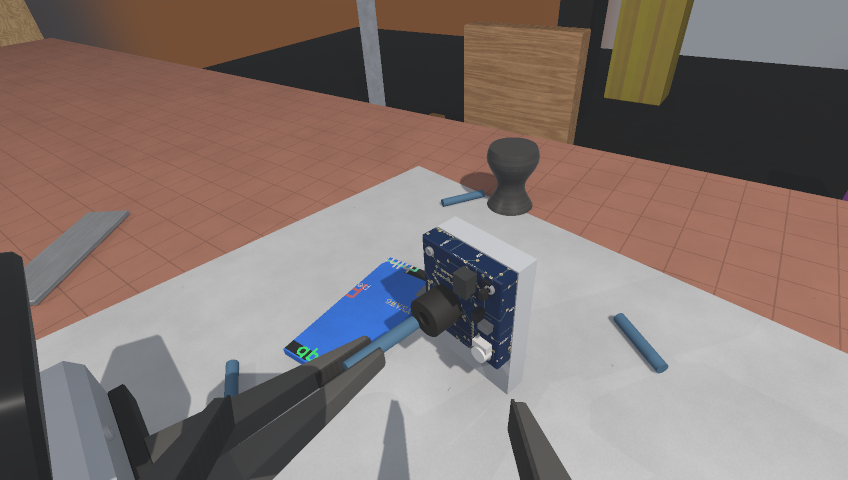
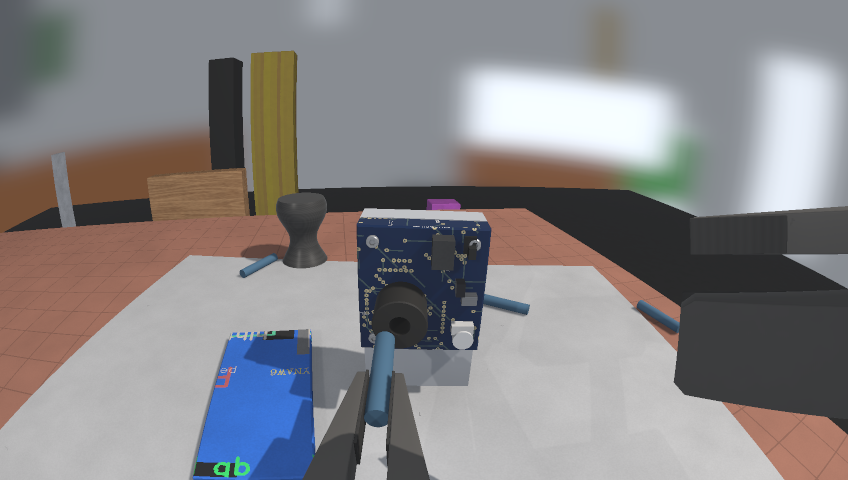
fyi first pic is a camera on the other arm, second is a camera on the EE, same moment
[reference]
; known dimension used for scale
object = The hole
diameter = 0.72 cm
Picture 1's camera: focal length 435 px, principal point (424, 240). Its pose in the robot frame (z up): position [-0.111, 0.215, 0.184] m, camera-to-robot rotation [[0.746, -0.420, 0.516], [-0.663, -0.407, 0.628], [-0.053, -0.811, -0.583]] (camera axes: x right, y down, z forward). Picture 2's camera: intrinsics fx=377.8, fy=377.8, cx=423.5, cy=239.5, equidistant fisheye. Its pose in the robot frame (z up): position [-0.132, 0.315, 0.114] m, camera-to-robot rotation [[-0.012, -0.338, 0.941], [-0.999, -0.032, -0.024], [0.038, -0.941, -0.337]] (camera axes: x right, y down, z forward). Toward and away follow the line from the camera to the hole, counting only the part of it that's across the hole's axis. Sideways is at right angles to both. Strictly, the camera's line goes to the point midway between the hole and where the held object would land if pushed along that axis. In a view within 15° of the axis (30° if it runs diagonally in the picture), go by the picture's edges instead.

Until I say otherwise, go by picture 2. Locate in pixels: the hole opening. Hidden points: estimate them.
(399, 326)

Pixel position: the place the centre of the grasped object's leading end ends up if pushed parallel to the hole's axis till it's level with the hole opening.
(385, 336)

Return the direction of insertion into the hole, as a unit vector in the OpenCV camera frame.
[-0.01, -0.34, 0.94]

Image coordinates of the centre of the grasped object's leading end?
(385, 339)

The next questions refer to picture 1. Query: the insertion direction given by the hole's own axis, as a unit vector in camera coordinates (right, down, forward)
[0.75, -0.42, 0.52]

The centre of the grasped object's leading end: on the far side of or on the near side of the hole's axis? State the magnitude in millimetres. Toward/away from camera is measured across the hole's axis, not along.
far side, 6.2 mm

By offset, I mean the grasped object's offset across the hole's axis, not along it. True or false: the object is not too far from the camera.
False

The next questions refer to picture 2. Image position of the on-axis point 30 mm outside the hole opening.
(394, 388)

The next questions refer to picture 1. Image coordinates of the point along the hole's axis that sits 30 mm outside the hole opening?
(367, 357)

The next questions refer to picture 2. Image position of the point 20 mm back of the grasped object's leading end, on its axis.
(381, 378)

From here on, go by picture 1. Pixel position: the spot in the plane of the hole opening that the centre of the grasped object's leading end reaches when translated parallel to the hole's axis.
(417, 320)

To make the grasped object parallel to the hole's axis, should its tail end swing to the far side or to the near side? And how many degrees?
far side, 1°

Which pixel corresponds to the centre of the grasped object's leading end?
(414, 322)

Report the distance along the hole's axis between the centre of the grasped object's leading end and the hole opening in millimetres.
1.7 mm

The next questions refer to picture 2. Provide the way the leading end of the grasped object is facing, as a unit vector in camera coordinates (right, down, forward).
[-0.03, -0.33, 0.95]

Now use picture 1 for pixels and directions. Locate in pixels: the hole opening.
(423, 319)

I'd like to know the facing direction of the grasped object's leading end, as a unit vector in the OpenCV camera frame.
[0.74, -0.41, 0.53]

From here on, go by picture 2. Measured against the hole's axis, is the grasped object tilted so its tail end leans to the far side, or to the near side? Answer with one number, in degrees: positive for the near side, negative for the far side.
1

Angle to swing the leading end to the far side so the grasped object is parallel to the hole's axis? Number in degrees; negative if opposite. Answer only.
-1
